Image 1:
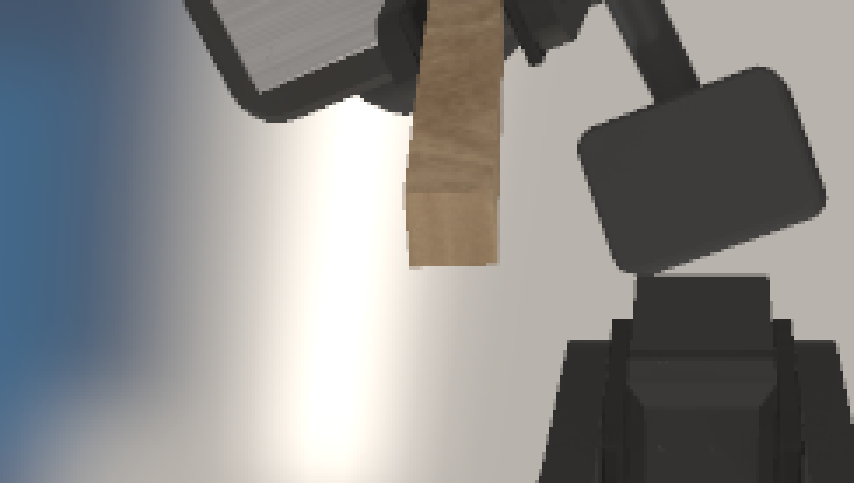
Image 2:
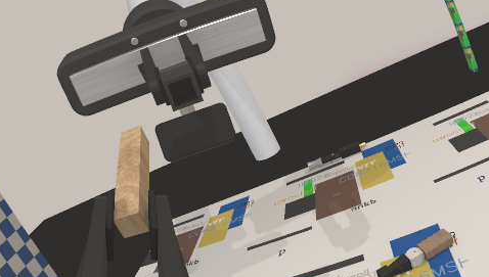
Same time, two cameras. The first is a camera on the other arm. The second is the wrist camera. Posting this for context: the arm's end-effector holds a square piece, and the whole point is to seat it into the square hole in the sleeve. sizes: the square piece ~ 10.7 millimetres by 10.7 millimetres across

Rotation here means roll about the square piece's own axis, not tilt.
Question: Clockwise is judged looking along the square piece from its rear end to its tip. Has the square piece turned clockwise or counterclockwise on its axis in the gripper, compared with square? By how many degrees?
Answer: counterclockwise, 23°

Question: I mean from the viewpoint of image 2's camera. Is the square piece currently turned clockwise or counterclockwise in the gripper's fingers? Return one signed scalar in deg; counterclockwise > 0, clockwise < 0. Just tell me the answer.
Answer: 23
